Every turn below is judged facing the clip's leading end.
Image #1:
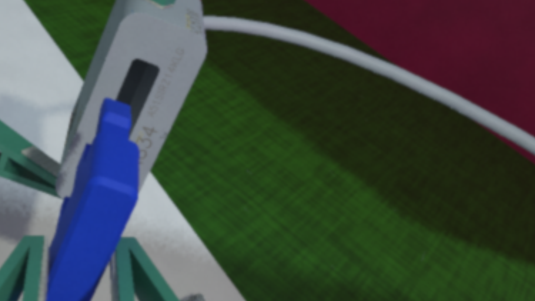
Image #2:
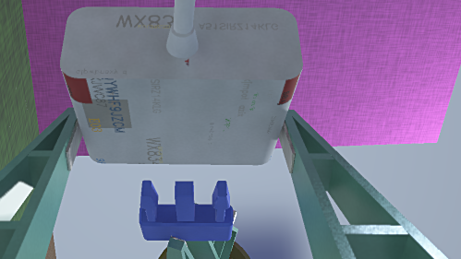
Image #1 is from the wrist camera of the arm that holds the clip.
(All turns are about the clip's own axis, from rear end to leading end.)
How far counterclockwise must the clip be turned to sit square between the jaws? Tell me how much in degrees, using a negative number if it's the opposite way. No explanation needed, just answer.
-19
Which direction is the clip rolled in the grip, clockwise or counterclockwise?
Counterclockwise
